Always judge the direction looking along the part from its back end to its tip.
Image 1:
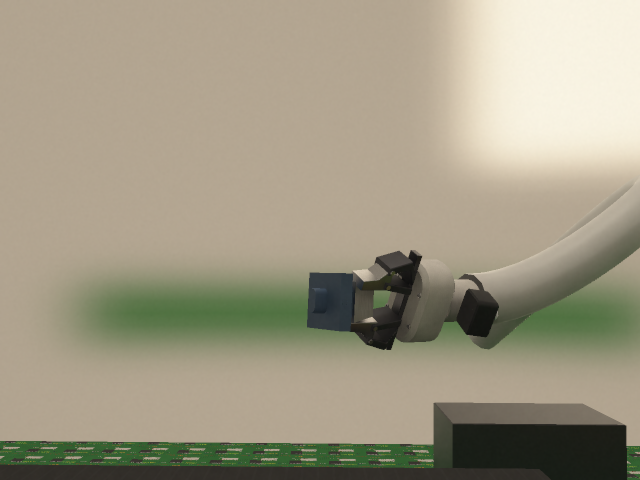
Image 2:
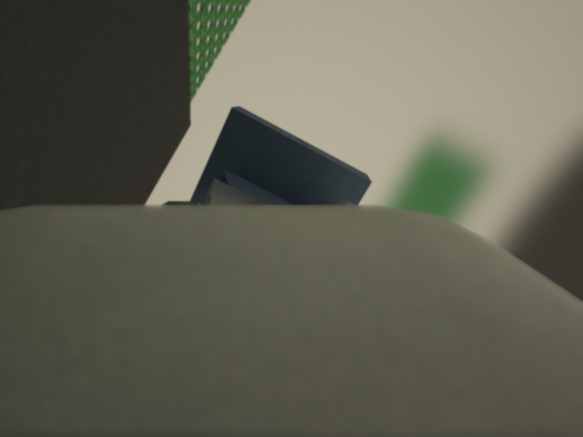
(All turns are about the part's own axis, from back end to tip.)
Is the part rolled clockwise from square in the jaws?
yes
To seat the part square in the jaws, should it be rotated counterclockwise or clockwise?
counterclockwise
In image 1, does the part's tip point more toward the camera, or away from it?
toward
